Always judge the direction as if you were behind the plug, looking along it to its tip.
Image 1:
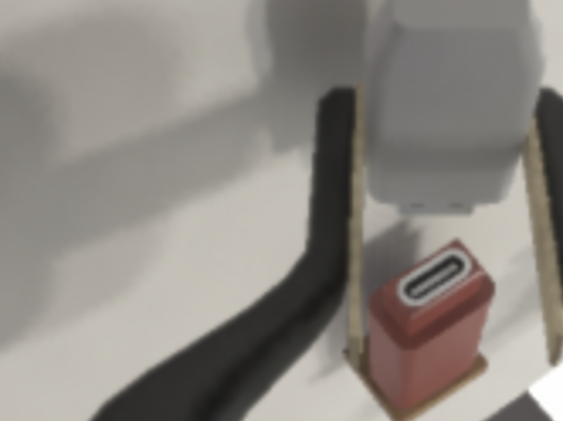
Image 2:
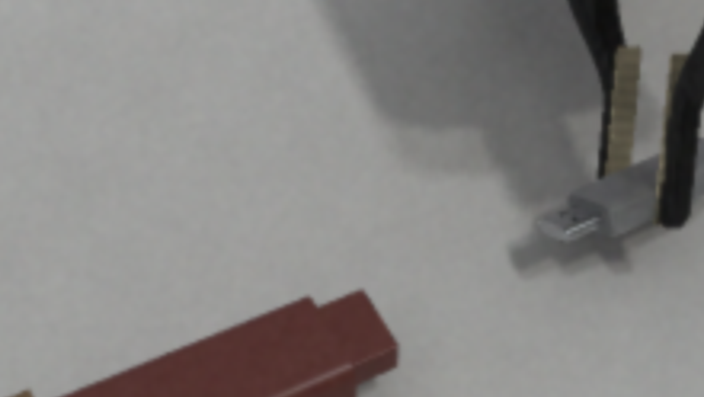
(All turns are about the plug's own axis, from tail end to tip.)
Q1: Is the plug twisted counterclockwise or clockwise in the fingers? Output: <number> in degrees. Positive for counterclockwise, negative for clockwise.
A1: 0
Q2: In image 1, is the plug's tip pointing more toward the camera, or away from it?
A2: away
